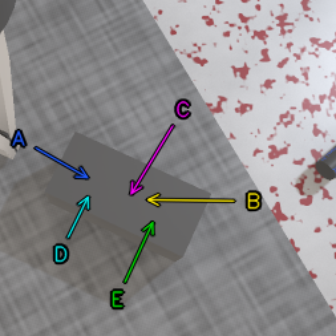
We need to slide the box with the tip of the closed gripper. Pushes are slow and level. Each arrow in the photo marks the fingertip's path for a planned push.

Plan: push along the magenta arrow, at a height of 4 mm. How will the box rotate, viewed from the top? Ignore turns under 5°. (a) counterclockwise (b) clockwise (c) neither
c
